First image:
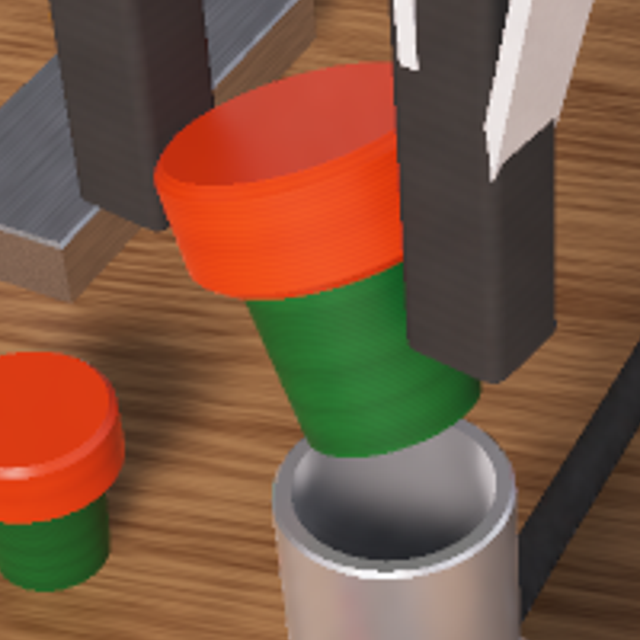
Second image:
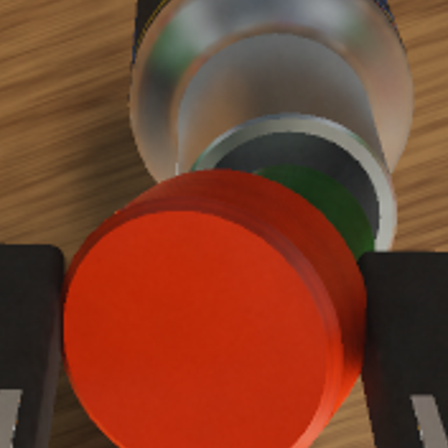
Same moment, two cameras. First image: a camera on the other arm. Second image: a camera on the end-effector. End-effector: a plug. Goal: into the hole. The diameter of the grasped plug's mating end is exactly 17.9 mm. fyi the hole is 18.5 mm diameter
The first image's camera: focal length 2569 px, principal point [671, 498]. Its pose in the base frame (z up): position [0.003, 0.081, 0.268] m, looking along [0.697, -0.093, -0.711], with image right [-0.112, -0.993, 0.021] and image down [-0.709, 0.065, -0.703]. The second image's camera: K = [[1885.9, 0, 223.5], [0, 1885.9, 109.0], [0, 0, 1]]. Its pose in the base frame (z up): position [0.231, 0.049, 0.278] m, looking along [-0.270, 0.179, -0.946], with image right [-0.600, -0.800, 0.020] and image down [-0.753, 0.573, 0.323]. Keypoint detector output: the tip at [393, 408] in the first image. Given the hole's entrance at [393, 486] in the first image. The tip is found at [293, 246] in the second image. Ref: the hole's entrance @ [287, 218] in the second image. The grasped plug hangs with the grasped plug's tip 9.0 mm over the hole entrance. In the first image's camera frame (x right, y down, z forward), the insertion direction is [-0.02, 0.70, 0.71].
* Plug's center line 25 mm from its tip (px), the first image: [305, 152]
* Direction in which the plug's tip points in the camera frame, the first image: [0.24, 0.84, 0.49]
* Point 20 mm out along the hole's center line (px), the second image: [299, 302]
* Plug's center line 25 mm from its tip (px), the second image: [203, 334]
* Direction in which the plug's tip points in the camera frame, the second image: [0.33, -0.23, 0.92]
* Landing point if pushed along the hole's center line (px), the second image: [288, 211]
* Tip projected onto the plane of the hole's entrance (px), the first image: [399, 481]
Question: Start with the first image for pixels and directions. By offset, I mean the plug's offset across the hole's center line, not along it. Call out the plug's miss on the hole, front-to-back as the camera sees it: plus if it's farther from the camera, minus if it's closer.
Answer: +0.6 mm
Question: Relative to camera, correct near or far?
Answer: Near
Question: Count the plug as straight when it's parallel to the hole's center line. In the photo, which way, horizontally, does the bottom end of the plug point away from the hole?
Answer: Right
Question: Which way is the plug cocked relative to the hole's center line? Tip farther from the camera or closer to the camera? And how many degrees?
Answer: Closer, 17 deg
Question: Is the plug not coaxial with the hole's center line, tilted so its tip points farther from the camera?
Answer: No
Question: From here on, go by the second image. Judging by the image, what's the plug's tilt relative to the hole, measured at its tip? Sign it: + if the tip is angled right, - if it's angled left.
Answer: 20°
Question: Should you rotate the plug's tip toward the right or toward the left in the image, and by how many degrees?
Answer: Toward the left, 20°
